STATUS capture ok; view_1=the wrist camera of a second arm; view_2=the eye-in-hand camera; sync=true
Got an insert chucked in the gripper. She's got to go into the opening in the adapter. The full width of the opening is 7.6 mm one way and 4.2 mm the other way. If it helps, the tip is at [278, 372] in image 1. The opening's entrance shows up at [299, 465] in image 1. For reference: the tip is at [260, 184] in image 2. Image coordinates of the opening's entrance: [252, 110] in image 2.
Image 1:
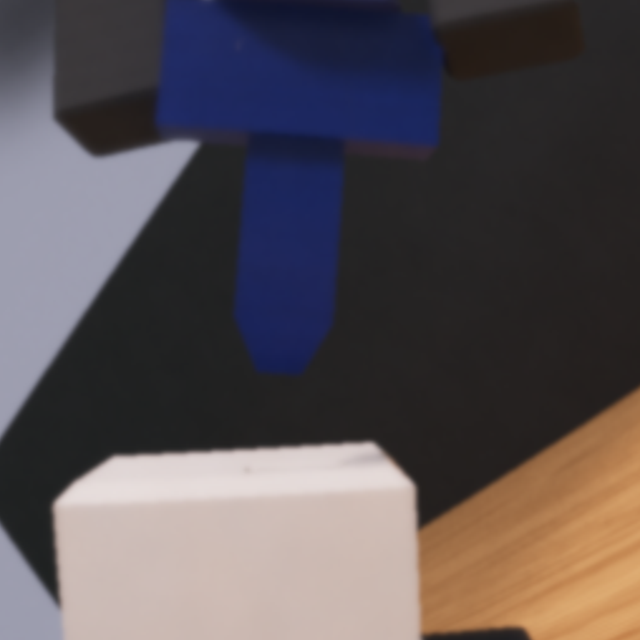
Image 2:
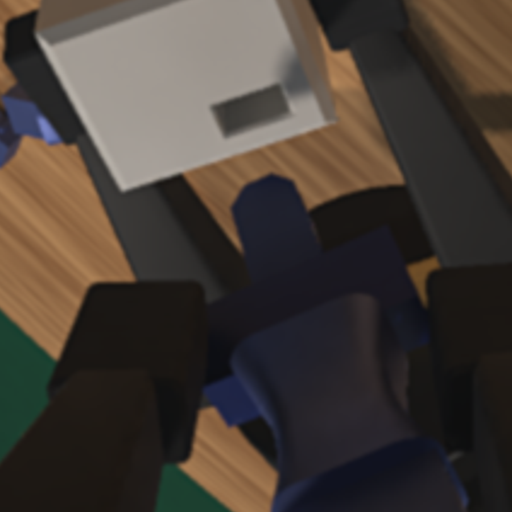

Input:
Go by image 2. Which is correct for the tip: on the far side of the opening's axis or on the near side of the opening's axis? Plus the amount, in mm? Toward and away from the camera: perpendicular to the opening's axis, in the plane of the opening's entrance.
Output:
4.2 mm to the far side
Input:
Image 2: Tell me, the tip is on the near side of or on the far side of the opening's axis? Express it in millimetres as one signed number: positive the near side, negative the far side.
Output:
-4.2
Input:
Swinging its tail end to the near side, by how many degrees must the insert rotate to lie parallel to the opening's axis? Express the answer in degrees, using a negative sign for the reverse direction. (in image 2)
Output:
-2
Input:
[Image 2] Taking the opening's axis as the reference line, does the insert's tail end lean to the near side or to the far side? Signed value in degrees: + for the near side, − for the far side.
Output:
2
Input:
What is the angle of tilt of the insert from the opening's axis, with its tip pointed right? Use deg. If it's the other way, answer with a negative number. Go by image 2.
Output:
-7
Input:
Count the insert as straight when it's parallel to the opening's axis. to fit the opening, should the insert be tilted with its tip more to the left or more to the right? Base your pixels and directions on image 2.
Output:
right
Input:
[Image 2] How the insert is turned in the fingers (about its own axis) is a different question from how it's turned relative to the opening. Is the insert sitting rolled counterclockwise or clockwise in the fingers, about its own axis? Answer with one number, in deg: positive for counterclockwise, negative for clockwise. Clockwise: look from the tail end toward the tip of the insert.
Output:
17
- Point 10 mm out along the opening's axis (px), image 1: [291, 335]
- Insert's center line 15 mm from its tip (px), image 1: [293, 169]
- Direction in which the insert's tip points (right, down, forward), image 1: [-0.08, 1.00, -0.02]
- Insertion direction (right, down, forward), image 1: [0.06, 1.00, -0.02]
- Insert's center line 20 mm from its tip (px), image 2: [304, 312]
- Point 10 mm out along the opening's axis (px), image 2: [259, 169]
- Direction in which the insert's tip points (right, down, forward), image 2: [-0.21, -0.42, 0.88]
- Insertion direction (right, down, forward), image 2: [-0.08, -0.48, 0.87]
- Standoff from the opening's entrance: 7.3 mm
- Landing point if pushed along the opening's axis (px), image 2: [255, 141]
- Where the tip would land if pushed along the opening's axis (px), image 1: [284, 472]
